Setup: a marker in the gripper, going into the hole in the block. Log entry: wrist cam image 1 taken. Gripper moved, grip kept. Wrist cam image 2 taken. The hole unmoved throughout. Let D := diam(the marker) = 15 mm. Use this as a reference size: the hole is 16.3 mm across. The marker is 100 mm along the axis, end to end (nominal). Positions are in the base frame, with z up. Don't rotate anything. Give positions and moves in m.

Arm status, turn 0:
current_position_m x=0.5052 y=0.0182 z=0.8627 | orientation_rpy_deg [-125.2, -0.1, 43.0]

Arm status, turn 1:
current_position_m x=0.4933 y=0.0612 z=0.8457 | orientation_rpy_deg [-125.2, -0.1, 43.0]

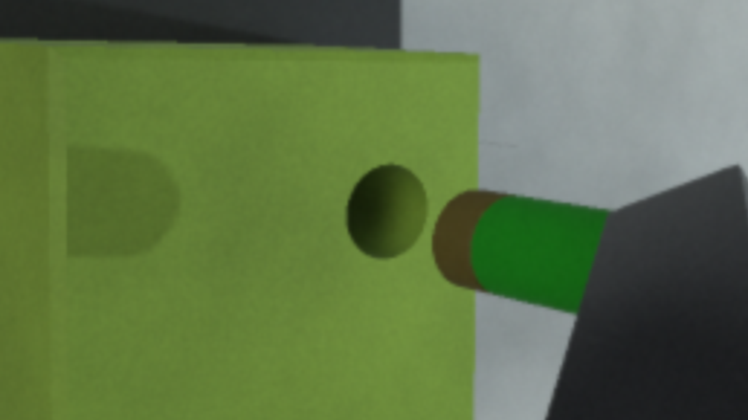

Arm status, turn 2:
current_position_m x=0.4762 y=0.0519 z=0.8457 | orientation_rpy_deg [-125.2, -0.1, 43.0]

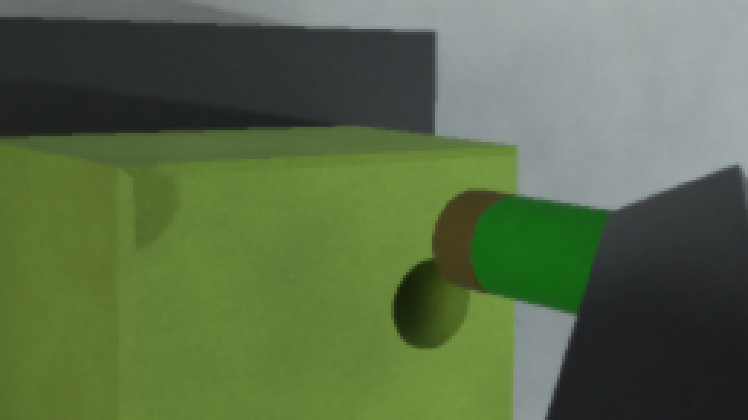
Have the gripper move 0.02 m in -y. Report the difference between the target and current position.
x=0.0000 y=-0.0200 z=0.0000
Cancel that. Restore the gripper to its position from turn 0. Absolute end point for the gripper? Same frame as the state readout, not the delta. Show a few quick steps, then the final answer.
Now at x=0.4762 y=0.0519 z=0.8457
Move by x=0.0290 y=-0.0337 z=0.0170
x: 0.4762 + 0.0290 = 0.5052
y: 0.0519 - 0.0337 = 0.0182
z: 0.8457 + 0.0170 = 0.8627
Answer: x=0.5052 y=0.0182 z=0.8627
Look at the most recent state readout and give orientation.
[-125.2, -0.1, 43.0]
